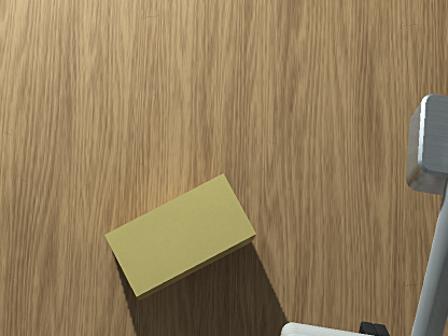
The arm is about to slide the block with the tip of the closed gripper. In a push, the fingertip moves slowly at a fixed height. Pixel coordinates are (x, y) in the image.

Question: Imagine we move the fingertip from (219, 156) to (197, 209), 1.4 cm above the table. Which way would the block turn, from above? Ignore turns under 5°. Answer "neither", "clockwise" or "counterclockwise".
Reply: clockwise
